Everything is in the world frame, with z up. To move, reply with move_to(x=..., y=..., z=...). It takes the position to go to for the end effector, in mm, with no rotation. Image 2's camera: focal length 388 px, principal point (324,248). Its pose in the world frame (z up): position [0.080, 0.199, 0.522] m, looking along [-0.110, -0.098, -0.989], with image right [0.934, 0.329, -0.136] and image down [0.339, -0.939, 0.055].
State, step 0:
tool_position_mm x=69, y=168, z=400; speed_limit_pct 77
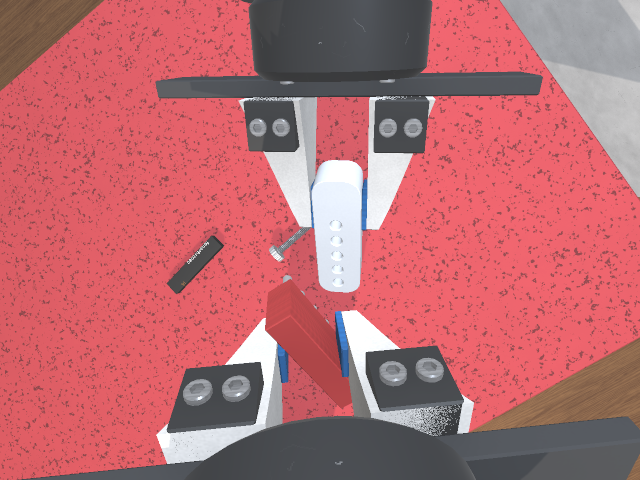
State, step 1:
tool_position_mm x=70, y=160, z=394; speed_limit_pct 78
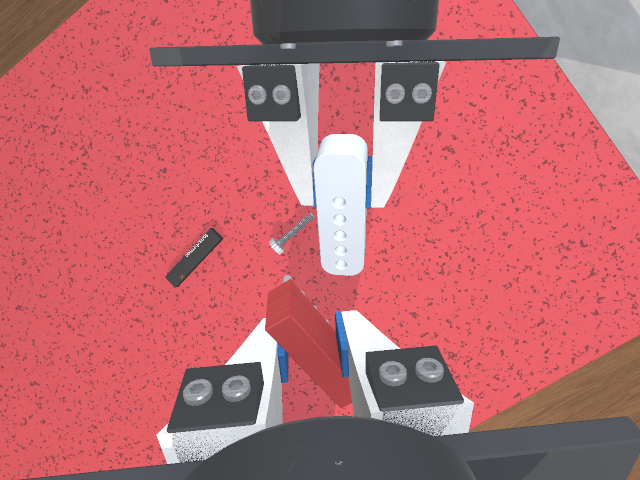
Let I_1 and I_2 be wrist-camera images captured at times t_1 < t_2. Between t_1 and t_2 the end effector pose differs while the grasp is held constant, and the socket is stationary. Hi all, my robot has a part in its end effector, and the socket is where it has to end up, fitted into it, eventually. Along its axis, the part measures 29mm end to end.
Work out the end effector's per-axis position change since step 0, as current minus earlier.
x=1, y=-8, z=-6
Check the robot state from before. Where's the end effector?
x=70, y=160, z=394
